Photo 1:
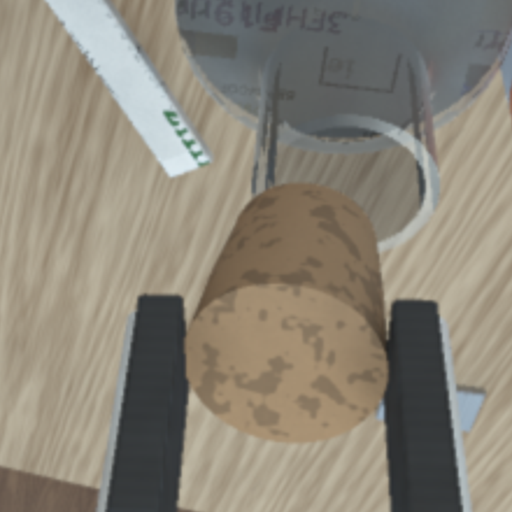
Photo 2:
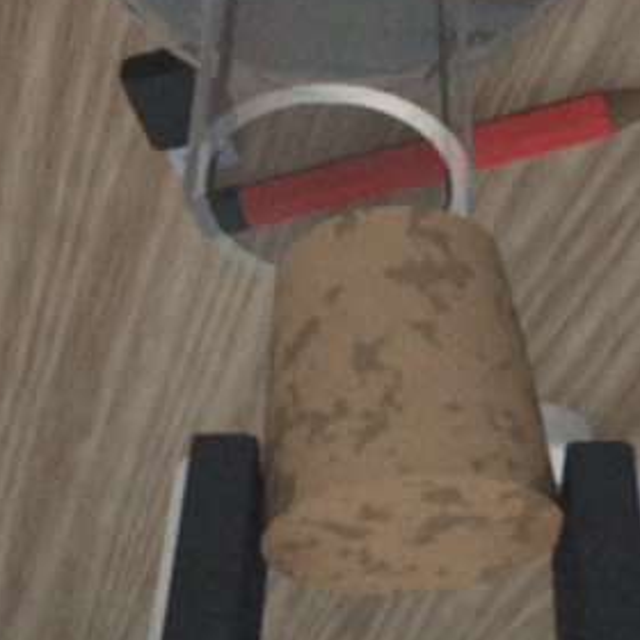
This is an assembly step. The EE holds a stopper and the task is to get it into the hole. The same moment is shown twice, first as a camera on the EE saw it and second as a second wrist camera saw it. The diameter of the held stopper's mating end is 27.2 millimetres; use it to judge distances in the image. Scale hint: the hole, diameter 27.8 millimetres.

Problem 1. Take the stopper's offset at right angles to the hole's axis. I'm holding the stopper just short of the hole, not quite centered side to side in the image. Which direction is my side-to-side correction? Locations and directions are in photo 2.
Leftward.
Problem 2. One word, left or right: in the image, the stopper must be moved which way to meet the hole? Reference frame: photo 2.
left
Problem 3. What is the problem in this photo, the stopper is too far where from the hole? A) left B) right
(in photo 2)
B
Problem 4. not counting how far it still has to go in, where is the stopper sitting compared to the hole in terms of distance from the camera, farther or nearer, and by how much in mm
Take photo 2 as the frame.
nearer, 1.4 mm
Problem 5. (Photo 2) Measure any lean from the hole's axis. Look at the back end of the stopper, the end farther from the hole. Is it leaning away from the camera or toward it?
Away
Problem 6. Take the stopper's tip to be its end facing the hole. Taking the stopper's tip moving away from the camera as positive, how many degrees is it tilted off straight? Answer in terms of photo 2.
-9.3°
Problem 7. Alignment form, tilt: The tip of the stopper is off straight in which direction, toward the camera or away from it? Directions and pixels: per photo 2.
The tip is off straight by 9.3° toward the camera.
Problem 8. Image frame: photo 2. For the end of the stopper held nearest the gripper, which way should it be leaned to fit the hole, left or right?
left
